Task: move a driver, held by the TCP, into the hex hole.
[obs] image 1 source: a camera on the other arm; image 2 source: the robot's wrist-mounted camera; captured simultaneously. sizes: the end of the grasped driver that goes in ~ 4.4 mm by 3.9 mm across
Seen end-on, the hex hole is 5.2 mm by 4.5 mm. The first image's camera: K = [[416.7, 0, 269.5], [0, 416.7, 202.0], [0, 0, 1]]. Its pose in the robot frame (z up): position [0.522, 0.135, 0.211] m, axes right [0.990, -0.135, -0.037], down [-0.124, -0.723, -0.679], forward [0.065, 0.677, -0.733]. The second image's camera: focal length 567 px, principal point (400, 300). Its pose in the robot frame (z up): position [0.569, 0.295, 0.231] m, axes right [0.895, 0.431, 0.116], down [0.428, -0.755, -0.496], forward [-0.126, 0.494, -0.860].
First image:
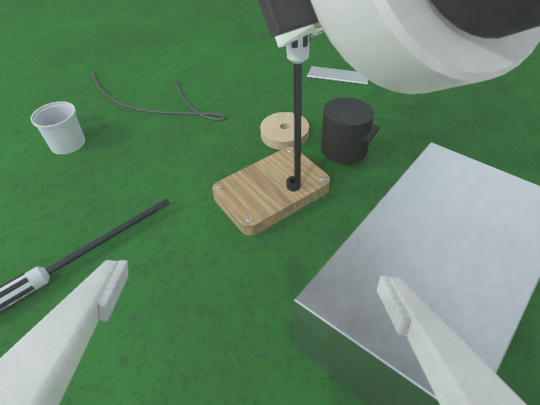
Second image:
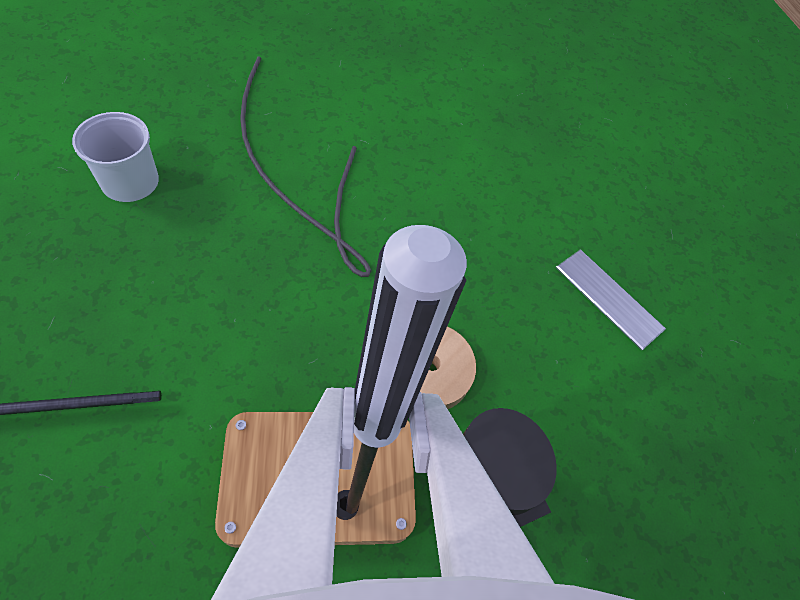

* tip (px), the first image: (297, 180)
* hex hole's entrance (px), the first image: (293, 180)
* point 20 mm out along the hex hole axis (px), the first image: (293, 158)
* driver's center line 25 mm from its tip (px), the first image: (297, 150)
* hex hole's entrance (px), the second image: (346, 503)
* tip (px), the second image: (351, 508)
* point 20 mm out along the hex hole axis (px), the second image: (348, 492)
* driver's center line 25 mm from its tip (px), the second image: (356, 490)
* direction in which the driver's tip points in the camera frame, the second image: [-0.14, 0.54, 0.83]
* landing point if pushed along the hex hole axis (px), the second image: (351, 508)
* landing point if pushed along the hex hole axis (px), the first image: (297, 180)
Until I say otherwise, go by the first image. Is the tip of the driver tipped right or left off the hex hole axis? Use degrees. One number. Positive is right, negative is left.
1
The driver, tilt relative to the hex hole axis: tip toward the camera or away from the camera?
toward
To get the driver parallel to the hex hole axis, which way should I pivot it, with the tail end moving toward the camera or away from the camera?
toward
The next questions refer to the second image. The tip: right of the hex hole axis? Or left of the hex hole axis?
right
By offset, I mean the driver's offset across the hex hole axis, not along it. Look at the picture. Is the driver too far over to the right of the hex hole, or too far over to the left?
right
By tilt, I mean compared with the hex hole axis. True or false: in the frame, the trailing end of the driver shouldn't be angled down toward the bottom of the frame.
False
